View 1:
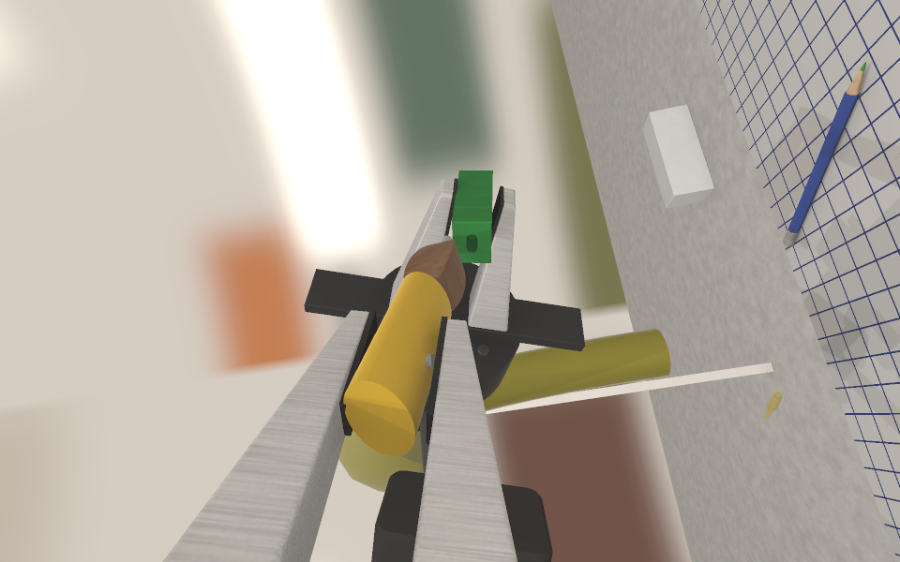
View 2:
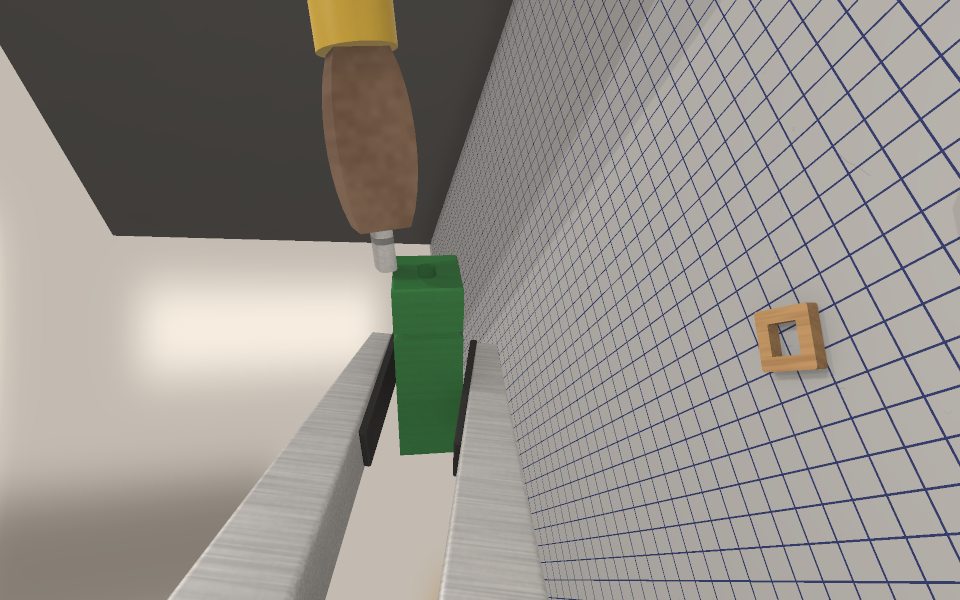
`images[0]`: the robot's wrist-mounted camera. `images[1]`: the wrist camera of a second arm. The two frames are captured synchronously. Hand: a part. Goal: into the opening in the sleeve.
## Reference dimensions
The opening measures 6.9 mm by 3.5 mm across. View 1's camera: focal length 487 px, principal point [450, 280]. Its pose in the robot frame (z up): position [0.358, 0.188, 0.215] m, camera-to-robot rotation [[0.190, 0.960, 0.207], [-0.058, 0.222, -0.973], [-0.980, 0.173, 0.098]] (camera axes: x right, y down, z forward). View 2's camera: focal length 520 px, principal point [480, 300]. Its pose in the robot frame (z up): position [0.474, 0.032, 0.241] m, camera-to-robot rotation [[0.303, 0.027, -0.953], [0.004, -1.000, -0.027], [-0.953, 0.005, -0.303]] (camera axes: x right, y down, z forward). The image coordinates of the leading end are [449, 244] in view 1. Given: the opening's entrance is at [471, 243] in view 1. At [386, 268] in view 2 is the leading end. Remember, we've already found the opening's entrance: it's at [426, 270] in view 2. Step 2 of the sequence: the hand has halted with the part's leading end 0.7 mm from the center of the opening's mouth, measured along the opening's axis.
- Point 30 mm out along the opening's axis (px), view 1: [467, 305]
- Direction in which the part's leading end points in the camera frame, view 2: [0.07, 0.95, 0.32]
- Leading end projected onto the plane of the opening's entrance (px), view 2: [386, 272]
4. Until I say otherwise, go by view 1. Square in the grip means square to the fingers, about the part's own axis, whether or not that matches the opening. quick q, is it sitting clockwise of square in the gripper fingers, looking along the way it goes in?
no
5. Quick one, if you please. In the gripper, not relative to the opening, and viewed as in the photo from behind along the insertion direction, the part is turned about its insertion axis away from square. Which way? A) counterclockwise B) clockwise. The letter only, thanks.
A
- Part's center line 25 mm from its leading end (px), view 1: [433, 282]
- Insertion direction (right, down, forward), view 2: [-0.03, 0.89, 0.45]
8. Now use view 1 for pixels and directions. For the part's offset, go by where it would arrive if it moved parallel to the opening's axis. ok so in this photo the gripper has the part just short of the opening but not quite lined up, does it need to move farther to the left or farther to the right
farther to the right
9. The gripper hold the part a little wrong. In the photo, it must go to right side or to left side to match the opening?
Right side
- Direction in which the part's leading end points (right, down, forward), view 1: [0.16, -0.48, 0.86]
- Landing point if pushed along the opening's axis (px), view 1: [449, 243]
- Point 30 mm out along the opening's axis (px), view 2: [422, 95]
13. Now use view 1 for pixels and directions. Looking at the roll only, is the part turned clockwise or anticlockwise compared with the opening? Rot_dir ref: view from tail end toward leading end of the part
Anticlockwise
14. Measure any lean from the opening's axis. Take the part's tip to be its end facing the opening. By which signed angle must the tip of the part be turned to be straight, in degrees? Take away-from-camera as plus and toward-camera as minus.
-8°
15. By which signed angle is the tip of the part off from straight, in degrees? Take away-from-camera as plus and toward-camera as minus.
+8°
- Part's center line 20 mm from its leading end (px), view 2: [370, 153]
